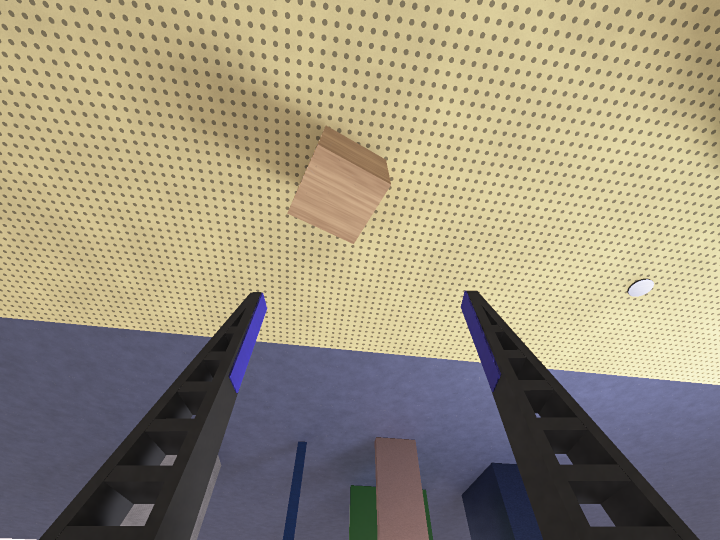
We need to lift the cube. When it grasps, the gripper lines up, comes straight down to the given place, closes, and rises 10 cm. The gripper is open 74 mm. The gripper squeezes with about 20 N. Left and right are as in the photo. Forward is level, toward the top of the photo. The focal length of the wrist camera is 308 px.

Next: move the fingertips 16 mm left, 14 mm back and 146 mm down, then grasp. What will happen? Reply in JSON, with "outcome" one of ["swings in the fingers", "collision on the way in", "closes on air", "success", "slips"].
{"outcome": "success"}

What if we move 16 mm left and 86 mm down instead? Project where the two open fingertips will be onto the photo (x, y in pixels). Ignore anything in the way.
[274, 203] and [398, 202]

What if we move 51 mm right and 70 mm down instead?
[387, 215] and [520, 214]

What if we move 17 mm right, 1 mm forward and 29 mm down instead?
[318, 256] and [484, 254]

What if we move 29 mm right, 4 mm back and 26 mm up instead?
[339, 364] and [574, 363]

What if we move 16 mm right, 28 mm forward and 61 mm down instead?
[319, 172] and [473, 170]

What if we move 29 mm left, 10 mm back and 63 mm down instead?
[245, 237] and [377, 236]

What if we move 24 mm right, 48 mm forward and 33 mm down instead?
[328, 143] and [530, 140]

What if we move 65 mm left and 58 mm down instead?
[170, 225] and [310, 224]
